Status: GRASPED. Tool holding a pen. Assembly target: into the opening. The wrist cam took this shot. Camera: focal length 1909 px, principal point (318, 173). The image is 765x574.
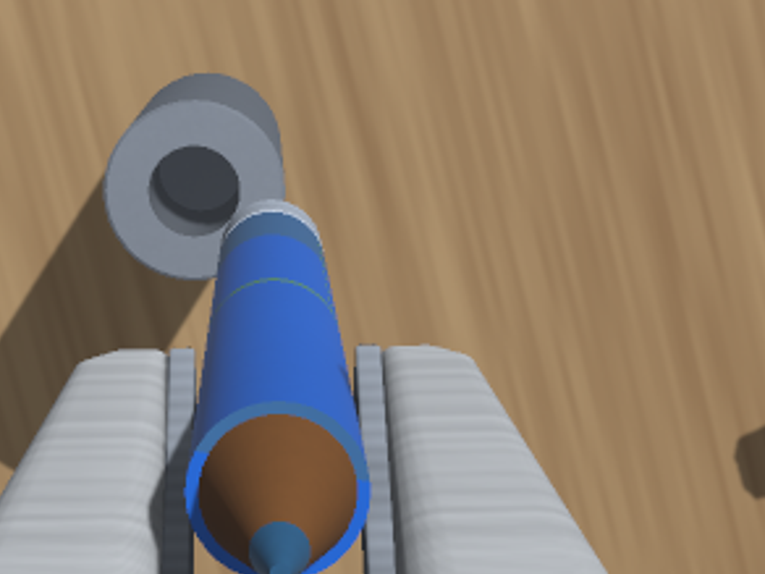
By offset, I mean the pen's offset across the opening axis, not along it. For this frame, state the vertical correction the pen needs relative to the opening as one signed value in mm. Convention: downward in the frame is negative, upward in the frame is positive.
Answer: +1.8 mm

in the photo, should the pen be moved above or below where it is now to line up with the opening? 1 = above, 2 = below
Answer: 1

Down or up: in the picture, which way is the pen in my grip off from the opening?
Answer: down

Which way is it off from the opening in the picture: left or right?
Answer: Right

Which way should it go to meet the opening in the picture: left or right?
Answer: Left
